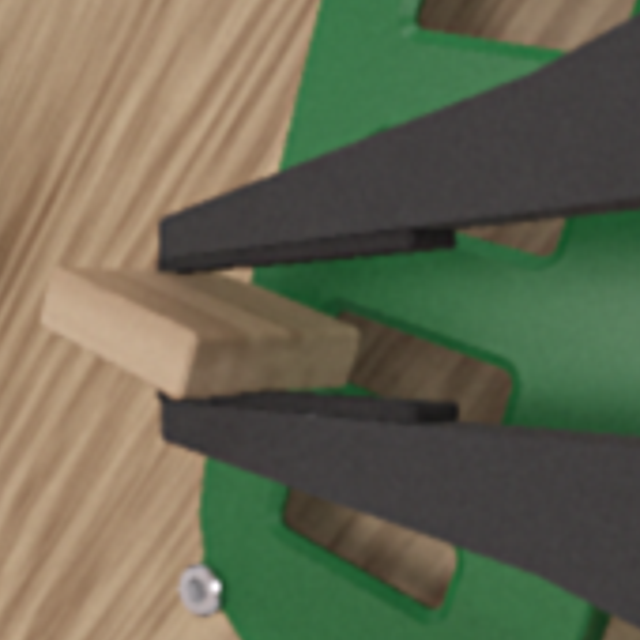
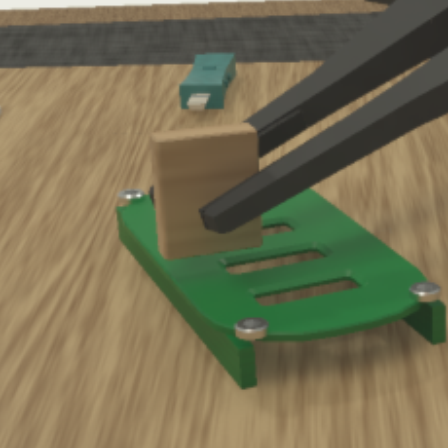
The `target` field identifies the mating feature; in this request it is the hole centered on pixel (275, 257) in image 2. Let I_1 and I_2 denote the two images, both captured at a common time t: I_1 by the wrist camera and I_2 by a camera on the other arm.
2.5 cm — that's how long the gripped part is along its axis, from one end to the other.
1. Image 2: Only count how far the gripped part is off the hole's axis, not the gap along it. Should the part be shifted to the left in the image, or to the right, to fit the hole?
It should be shifted to the right.

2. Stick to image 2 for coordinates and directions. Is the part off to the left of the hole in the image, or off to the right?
It's off to the left.

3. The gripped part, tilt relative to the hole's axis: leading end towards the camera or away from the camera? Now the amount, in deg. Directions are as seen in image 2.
0 degrees

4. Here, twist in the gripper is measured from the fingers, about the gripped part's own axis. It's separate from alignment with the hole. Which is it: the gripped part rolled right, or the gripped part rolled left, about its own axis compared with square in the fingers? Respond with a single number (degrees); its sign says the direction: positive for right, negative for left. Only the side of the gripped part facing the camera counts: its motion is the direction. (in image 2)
-21

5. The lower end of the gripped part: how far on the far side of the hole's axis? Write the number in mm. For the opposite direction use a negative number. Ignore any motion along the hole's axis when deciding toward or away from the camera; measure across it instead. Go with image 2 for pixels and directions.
-3.5

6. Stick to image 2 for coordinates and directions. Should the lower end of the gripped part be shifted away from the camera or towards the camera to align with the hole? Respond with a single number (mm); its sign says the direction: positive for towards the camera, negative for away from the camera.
-3.5
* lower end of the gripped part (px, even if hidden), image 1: (278, 326)
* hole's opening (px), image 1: (404, 372)
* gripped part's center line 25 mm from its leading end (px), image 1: (112, 329)
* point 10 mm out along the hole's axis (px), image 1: (344, 375)
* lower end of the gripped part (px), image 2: (211, 249)
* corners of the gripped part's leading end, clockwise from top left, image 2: (160, 251), (253, 238), (261, 246), (167, 260)
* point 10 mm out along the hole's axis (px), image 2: (272, 213)
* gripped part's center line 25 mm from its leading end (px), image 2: (203, 132)
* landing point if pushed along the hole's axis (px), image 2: (212, 267)
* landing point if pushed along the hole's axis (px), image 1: (302, 325)
